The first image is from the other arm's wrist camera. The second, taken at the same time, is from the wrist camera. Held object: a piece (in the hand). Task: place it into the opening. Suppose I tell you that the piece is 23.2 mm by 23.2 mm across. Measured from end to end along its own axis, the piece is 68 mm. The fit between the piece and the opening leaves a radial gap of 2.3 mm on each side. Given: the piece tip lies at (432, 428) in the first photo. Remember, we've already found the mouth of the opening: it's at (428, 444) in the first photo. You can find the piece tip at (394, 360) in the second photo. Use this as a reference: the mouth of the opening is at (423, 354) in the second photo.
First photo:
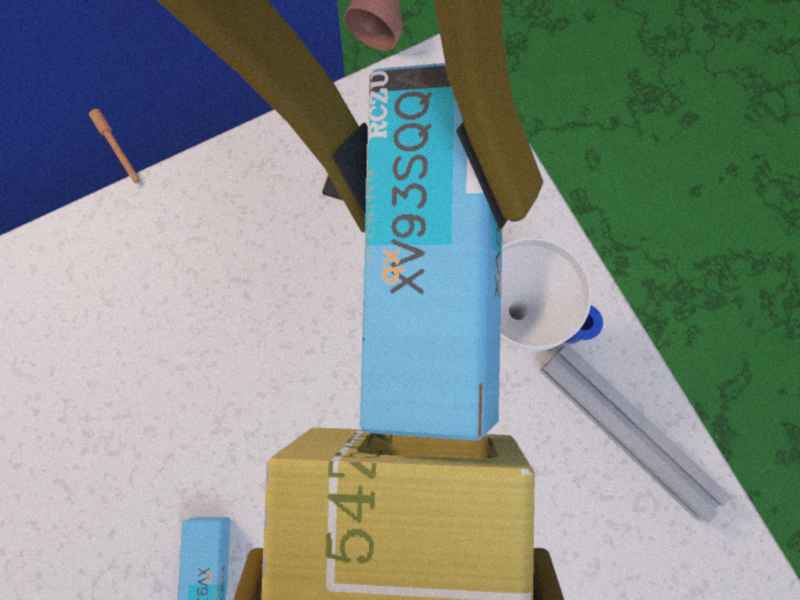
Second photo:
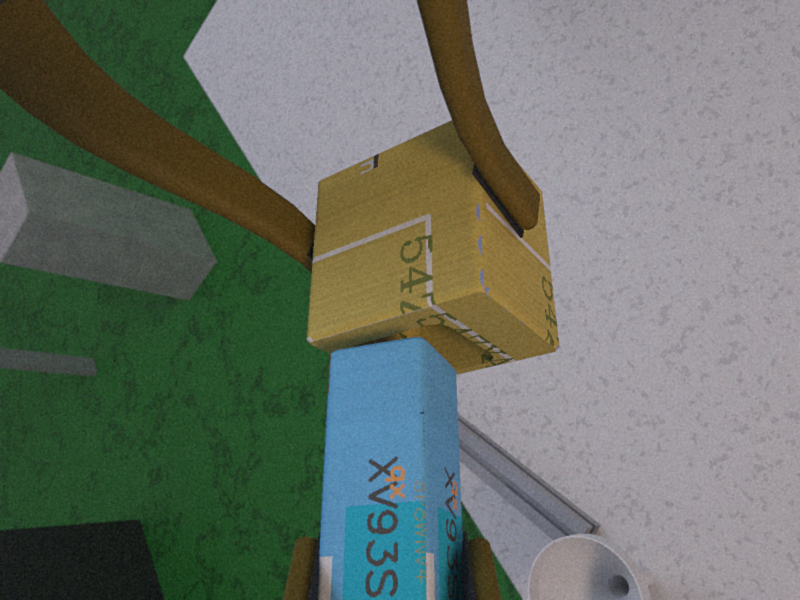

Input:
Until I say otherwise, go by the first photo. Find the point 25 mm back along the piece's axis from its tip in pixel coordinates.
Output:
(435, 299)
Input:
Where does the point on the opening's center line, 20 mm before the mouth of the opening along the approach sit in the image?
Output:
(430, 348)
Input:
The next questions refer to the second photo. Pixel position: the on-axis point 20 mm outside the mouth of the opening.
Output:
(424, 434)
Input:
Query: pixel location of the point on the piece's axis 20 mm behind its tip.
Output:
(394, 446)
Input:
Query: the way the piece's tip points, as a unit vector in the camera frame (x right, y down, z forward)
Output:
[0.00, -0.89, 0.46]
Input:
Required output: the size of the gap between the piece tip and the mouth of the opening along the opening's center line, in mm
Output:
4.9
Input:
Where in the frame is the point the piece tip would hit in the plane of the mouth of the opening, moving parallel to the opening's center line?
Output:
(395, 341)
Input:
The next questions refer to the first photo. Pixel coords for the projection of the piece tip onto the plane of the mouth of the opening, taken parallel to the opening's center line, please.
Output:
(431, 453)
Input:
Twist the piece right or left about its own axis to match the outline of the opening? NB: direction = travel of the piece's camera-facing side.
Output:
right
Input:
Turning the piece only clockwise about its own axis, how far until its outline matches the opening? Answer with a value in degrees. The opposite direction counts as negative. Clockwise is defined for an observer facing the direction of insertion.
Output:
-12
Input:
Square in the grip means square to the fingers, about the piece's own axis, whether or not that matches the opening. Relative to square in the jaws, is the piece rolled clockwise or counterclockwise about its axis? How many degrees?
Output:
24 deg counterclockwise
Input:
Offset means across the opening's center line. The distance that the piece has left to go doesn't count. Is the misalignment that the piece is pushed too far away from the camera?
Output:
No
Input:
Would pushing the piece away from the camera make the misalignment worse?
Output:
No
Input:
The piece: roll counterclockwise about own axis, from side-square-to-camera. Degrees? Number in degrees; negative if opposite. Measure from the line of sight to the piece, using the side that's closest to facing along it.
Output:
-13
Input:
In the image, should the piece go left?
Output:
Yes
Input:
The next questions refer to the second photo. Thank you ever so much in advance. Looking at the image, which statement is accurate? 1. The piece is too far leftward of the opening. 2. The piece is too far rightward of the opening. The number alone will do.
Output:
1
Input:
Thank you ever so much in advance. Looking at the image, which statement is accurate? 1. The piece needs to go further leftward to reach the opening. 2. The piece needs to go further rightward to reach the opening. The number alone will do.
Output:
2
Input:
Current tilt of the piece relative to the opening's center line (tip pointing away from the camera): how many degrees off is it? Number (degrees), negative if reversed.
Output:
0
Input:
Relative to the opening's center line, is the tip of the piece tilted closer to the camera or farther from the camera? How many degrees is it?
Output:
0 deg
